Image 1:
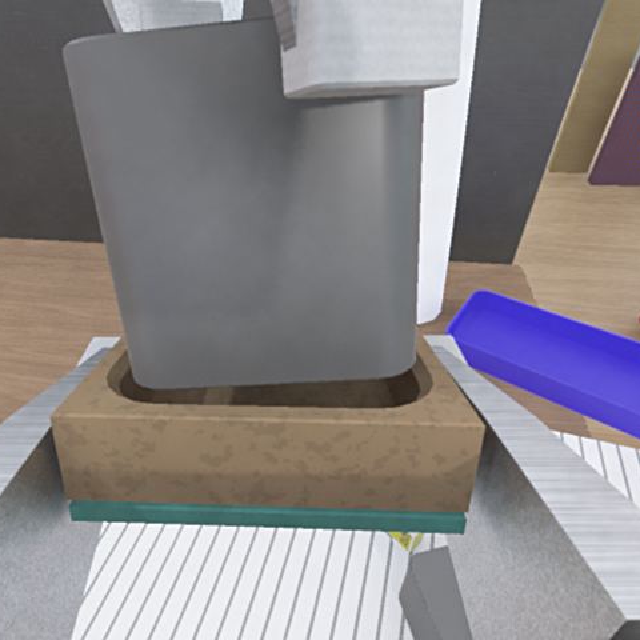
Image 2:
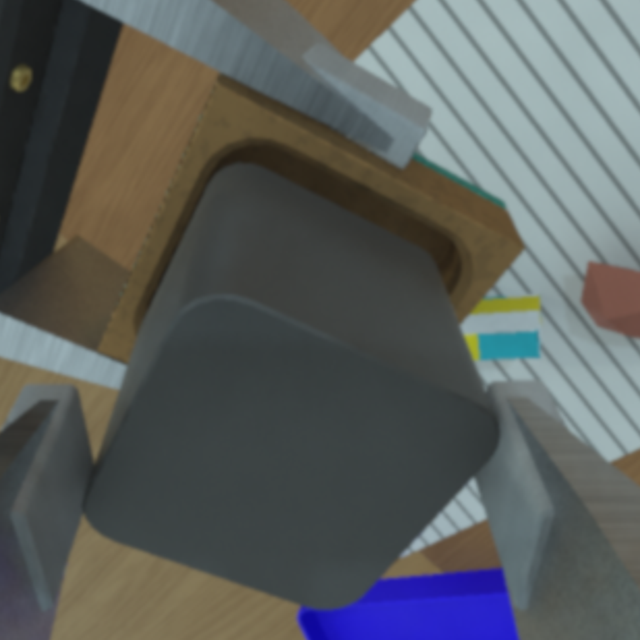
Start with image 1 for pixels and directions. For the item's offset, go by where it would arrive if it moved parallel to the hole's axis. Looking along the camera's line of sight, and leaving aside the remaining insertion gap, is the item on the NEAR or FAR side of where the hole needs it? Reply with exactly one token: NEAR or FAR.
NEAR

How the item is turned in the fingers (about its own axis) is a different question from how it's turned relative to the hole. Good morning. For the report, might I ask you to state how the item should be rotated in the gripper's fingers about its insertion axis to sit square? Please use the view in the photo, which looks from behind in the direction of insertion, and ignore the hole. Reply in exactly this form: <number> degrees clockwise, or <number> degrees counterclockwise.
28 degrees counterclockwise

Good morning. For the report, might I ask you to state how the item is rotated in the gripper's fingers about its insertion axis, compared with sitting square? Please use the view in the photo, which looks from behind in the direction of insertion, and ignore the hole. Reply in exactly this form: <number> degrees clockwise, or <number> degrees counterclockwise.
28 degrees clockwise

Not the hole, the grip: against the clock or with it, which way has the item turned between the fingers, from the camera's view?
with

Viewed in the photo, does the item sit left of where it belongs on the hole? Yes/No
No

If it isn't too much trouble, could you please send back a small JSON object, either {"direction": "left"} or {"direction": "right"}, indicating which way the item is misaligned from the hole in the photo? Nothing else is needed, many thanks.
{"direction": "right"}

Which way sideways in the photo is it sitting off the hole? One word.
right

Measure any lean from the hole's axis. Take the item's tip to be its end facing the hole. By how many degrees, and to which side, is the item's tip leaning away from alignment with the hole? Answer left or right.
5 degrees, right

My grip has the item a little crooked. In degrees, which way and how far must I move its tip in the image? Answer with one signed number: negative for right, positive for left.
5°
